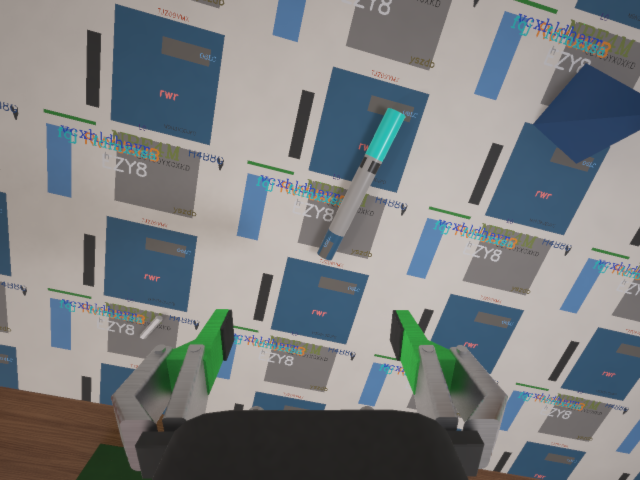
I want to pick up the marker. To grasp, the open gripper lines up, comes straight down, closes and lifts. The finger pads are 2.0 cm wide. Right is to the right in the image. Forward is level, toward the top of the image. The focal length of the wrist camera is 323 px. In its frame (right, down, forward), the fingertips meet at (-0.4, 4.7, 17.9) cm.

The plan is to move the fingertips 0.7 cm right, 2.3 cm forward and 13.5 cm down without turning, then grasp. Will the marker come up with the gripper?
Yes.

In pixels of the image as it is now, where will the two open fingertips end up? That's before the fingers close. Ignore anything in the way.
(274, 218) and (368, 219)

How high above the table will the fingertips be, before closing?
0.5 cm

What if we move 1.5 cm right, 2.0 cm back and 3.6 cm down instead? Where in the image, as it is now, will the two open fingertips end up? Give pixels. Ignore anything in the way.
(271, 319) and (399, 319)

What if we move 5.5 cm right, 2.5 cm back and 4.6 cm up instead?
(337, 432) and (531, 431)

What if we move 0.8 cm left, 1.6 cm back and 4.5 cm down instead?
(239, 306) and (363, 307)

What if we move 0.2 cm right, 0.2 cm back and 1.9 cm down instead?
(243, 309) and (386, 310)

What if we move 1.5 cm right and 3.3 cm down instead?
(269, 294) and (402, 295)

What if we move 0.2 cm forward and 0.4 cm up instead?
(231, 325) and (392, 326)

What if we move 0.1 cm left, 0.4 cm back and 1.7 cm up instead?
(223, 351) and (395, 351)

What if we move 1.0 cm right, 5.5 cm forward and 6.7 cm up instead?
(197, 295) and (487, 296)
